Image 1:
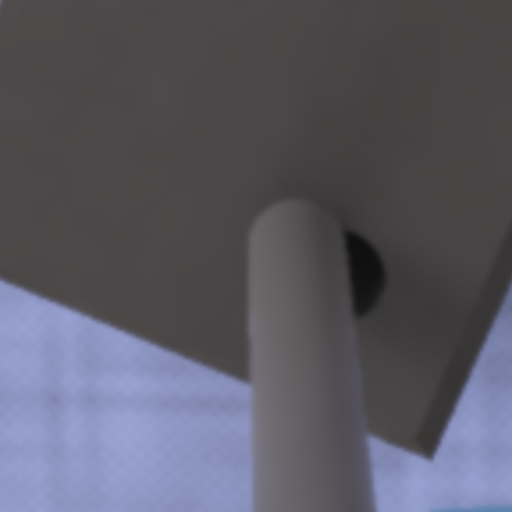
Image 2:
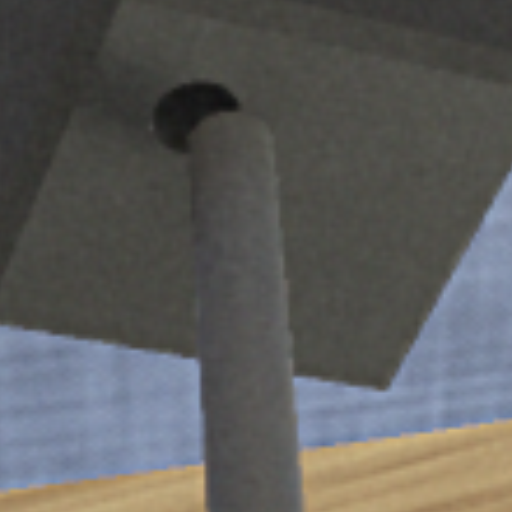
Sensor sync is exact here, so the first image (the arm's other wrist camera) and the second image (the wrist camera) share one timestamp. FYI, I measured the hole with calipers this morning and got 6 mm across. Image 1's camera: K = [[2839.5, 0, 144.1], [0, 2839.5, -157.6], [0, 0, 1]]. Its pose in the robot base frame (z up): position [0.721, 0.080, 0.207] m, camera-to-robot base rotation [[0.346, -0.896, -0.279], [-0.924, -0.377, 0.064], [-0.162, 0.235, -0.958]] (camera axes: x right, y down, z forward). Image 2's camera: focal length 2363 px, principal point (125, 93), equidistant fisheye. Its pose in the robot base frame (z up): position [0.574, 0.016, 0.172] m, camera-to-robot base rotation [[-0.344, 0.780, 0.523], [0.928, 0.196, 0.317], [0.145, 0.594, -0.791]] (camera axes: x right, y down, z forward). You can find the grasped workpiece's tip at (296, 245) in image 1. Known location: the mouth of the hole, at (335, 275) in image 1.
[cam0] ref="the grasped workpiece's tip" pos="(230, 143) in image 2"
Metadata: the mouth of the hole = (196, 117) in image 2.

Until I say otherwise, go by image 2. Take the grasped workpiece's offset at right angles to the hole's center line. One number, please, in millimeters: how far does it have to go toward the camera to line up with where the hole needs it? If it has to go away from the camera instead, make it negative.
+2.5 mm
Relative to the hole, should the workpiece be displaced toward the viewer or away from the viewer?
Toward the viewer
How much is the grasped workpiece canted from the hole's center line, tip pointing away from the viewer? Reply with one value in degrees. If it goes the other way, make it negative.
-1
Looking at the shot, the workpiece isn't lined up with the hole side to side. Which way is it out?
Right
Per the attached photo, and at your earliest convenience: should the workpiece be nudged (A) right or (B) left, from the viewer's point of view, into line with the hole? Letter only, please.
B
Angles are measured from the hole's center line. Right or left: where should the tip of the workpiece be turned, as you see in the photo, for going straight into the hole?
left
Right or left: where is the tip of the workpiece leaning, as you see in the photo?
right
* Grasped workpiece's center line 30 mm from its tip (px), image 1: (309, 443)
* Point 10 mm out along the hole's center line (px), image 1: (317, 344)
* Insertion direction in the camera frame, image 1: [0.16, -0.24, 0.96]
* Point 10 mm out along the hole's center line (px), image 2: (222, 213)
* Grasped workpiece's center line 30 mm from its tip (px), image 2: (253, 487)
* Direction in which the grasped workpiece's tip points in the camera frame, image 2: [-0.01, -0.65, 0.76]
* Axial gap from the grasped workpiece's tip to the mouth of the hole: 0.6 mm
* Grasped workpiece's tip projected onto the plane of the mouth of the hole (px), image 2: (228, 138)
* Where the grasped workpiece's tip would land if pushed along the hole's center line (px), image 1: (297, 241)
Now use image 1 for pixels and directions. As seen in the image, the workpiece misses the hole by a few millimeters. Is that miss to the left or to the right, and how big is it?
To the left, 2.7 mm
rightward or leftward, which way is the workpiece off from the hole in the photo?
leftward
